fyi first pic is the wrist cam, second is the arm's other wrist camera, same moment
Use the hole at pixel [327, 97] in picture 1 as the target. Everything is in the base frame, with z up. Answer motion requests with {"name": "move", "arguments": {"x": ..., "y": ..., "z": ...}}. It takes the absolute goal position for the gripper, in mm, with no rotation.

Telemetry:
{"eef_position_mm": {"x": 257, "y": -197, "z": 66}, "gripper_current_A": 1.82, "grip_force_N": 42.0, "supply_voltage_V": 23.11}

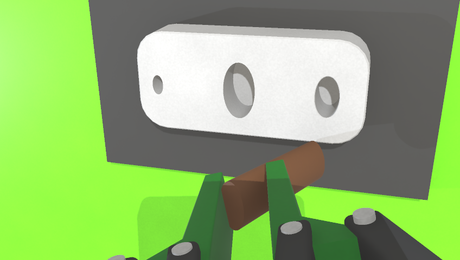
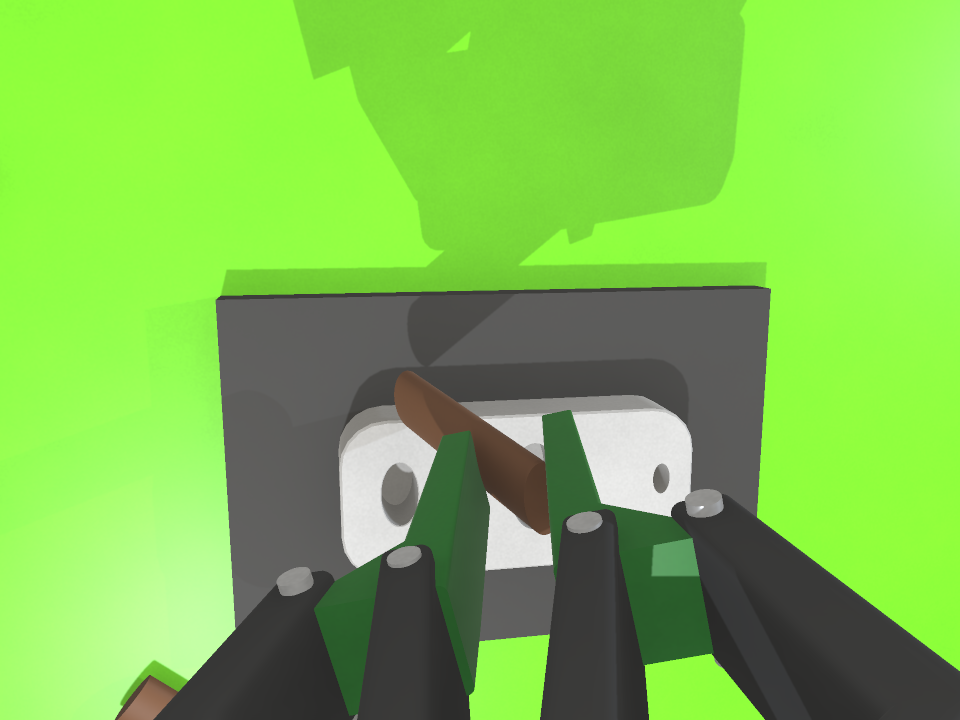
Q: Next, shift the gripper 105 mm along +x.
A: {"name": "move", "arguments": {"x": 362, "y": -197, "z": 66}}
